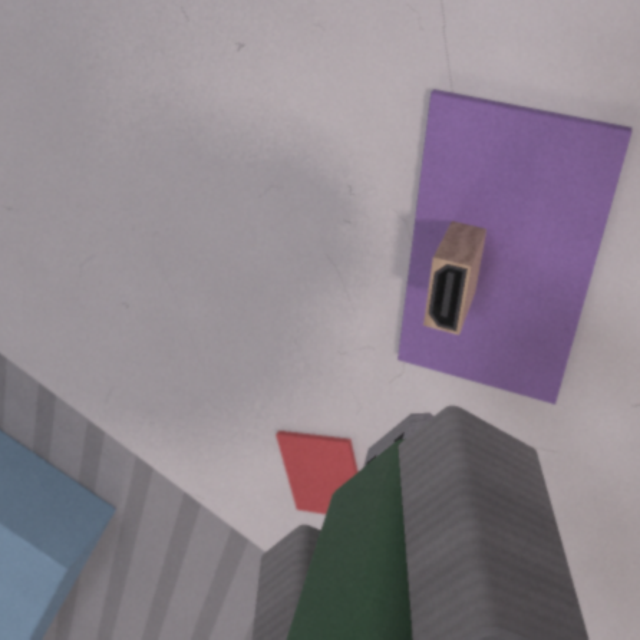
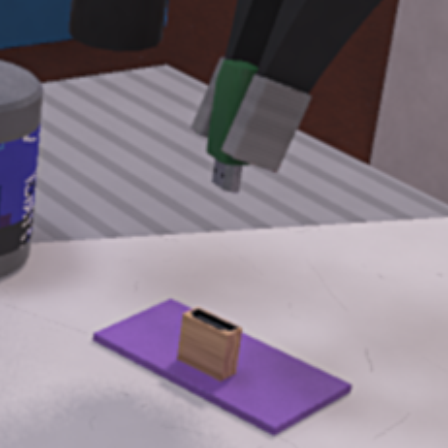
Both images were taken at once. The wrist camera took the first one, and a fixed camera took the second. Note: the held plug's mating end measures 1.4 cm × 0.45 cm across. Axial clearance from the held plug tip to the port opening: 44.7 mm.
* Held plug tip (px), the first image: [400, 439]
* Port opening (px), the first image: [446, 297]
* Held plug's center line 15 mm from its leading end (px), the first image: [383, 520]
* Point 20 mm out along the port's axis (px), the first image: [420, 355]
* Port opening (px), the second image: [212, 320]
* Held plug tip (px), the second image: [223, 186]
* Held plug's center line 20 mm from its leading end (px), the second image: [232, 124]
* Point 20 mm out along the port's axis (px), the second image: [220, 265]
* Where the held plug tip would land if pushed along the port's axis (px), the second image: [206, 312]
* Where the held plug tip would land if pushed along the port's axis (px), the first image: [464, 282]
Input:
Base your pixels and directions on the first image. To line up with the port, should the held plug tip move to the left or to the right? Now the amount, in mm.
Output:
2.3 mm left
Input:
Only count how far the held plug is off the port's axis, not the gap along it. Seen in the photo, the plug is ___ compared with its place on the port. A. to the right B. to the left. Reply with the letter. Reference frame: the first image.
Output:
A
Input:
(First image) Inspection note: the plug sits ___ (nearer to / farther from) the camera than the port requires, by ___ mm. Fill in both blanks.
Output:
Nearer to, 5.3 mm
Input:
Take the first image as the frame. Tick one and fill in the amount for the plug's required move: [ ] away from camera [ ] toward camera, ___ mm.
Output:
Away from camera, 5.3 mm
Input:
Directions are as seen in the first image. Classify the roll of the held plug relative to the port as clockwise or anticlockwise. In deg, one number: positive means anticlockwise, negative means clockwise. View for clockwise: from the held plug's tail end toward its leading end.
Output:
-35
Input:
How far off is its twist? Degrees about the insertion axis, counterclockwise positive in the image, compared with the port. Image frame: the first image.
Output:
-35
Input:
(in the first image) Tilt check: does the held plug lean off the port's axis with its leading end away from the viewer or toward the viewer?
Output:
Away
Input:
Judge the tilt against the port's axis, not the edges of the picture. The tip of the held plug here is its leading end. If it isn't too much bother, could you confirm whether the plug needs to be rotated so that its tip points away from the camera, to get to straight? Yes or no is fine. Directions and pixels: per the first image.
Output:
No
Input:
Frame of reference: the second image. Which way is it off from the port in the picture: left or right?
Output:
Left
